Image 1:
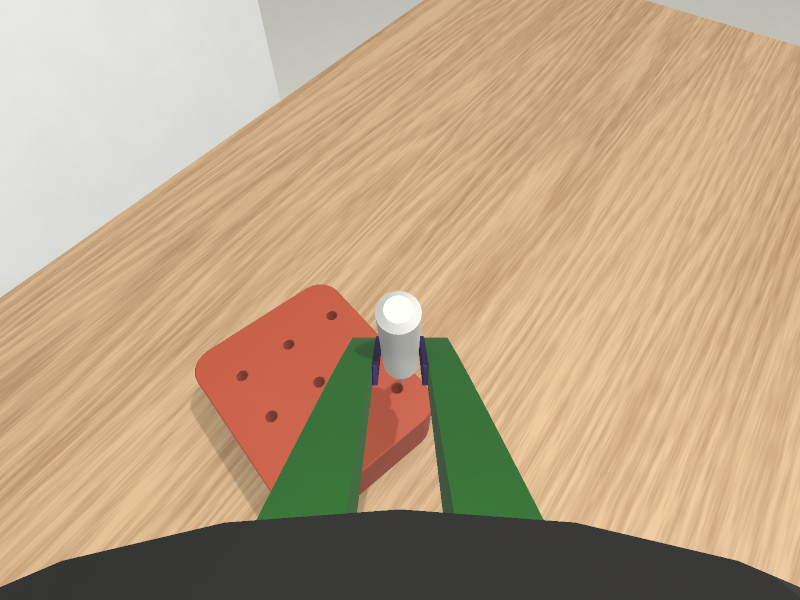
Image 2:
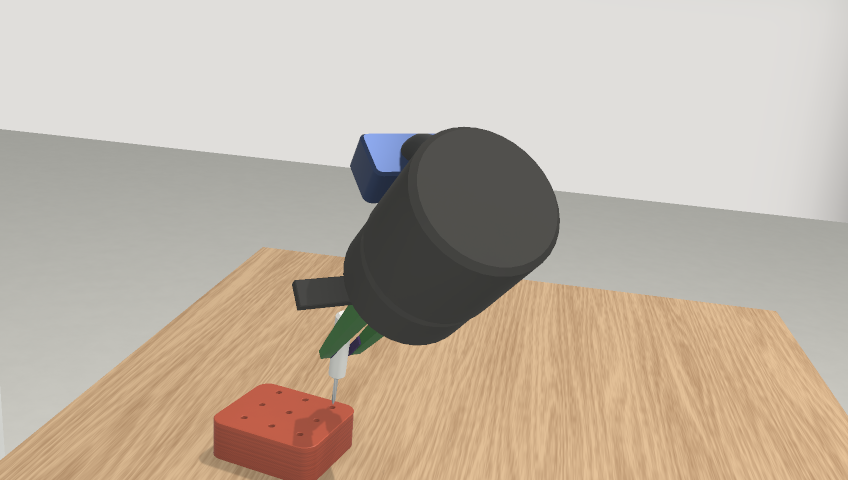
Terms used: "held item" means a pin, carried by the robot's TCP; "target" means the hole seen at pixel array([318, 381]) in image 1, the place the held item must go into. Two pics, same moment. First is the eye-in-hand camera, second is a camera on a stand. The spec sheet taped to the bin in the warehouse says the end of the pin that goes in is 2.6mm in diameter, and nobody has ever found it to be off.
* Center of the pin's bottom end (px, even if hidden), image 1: (401, 380)
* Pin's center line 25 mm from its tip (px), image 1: (400, 362)
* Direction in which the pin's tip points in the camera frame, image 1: [0.01, 0.38, 0.92]
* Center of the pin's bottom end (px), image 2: (332, 404)
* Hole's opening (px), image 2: (288, 412)
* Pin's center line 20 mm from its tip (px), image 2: (336, 380)
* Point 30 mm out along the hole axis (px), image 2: (290, 369)
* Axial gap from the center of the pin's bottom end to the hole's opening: 0.02 cm
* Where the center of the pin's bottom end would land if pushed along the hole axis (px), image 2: (332, 404)
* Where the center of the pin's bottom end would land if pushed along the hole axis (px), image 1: (401, 380)

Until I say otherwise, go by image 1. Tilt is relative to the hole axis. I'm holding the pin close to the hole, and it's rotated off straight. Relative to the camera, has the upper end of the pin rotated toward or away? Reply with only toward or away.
toward

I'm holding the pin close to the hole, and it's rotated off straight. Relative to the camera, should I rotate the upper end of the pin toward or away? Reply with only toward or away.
away

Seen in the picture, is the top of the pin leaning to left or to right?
left

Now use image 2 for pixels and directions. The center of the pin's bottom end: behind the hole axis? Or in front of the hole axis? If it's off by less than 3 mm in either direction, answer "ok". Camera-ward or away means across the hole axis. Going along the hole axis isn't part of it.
Behind

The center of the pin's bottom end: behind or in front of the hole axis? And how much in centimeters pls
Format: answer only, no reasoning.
1.13 cm behind
